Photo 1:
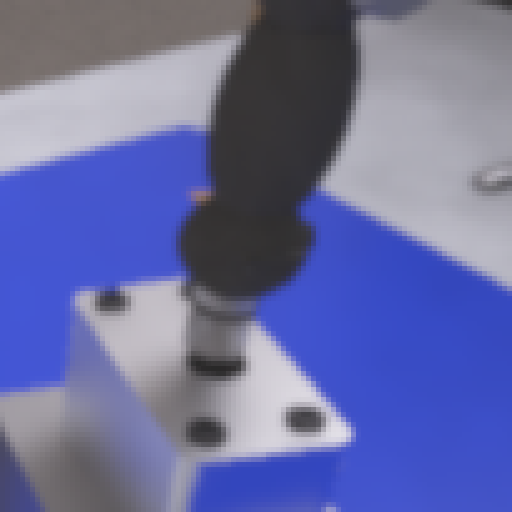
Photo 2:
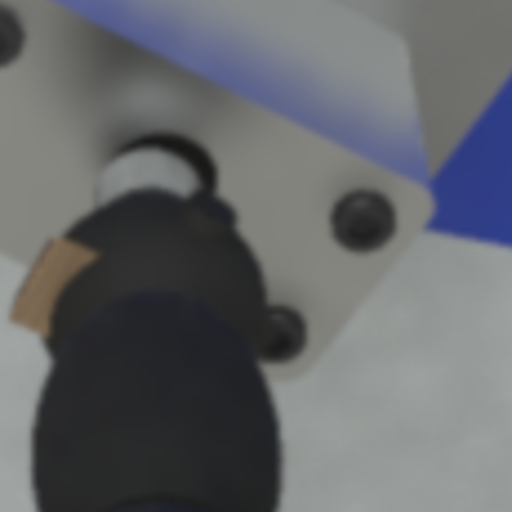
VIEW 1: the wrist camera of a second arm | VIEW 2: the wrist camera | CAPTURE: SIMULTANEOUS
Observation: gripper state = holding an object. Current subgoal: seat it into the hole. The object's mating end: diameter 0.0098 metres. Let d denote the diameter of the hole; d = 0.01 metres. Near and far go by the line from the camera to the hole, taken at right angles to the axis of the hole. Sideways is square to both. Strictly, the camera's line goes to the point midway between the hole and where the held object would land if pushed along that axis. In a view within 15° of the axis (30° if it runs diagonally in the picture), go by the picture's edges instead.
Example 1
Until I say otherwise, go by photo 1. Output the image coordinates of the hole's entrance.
(216, 363)
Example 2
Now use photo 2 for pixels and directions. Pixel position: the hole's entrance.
(163, 179)
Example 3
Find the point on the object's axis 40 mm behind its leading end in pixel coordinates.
(157, 470)
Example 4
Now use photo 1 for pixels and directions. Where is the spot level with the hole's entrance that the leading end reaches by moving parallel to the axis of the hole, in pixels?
(209, 359)
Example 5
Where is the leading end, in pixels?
(212, 344)
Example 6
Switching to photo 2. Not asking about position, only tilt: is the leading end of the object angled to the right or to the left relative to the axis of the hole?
Left
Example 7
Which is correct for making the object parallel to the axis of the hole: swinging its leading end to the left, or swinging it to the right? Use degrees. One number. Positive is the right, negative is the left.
+2
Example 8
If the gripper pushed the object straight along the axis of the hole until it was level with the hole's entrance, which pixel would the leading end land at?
(148, 177)
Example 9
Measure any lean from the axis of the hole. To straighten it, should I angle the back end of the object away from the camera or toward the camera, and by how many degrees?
Away from the camera, 4 degrees
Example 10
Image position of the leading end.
(147, 195)
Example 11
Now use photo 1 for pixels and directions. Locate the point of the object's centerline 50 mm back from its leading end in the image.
(306, 25)
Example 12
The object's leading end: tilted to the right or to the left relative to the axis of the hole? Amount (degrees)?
Left, 4 deg
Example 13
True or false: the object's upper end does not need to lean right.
true
